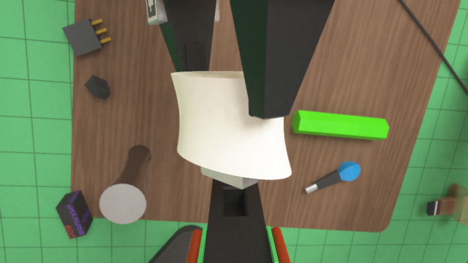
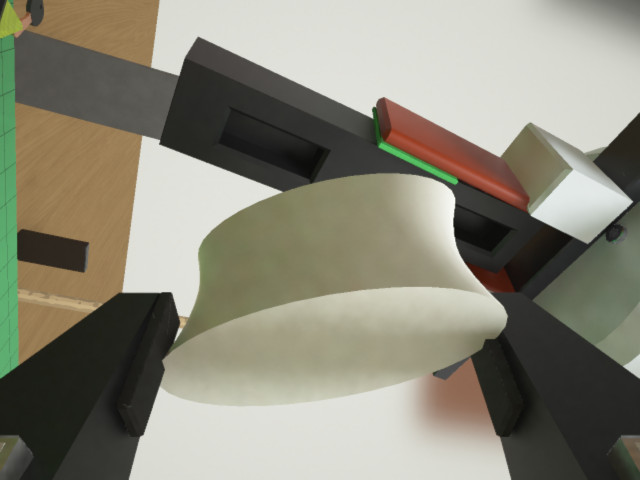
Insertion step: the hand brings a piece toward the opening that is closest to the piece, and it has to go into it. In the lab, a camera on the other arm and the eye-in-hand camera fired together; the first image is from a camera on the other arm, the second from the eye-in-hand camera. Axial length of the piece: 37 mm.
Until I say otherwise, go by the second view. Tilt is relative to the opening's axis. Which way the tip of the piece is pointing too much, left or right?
It points too much to the right.

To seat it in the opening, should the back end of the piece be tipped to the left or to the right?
right

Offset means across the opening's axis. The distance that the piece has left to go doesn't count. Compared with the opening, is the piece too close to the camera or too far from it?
Too far

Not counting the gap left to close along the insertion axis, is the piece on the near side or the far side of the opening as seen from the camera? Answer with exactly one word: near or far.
far

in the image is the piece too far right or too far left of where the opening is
too far right

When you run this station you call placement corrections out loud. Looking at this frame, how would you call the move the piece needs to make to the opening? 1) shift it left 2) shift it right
1

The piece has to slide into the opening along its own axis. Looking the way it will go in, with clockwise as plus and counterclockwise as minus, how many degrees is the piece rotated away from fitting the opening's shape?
-43.9°

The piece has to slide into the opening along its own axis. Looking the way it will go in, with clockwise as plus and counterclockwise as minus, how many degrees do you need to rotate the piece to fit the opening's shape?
+43.9°

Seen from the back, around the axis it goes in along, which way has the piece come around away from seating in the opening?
Counterclockwise

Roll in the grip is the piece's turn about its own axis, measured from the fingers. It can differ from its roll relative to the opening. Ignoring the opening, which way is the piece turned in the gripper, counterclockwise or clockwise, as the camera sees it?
It's turned counterclockwise in the gripper.

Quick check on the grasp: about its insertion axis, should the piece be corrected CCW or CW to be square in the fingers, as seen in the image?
CW

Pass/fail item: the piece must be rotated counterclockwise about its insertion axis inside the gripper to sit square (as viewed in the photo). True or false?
False
